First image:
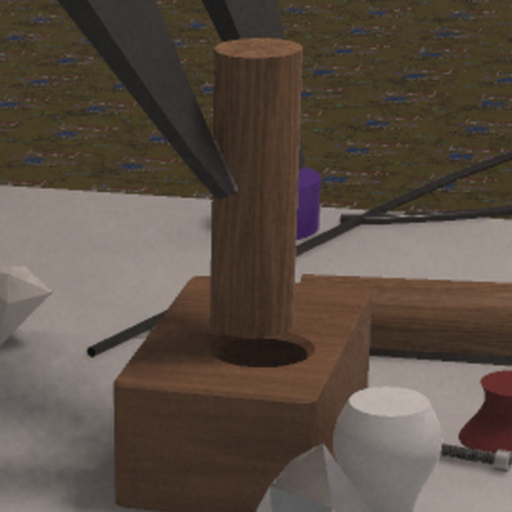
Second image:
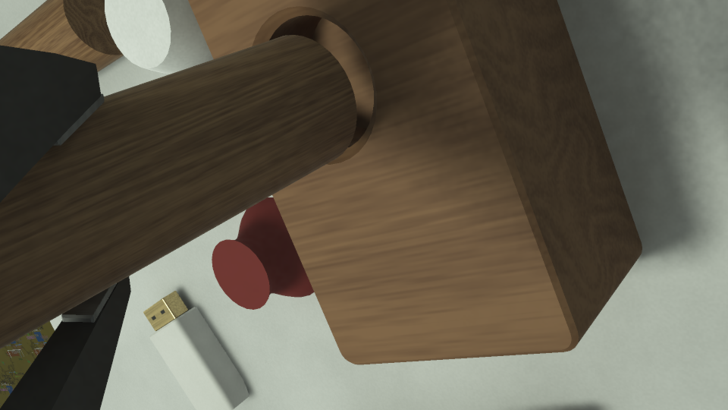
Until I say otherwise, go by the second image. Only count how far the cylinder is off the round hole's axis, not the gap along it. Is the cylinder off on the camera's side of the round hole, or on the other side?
the camera's side
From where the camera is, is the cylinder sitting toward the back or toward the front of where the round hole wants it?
front
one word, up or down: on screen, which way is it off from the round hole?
down
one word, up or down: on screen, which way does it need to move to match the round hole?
up
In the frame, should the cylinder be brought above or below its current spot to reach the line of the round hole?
Above
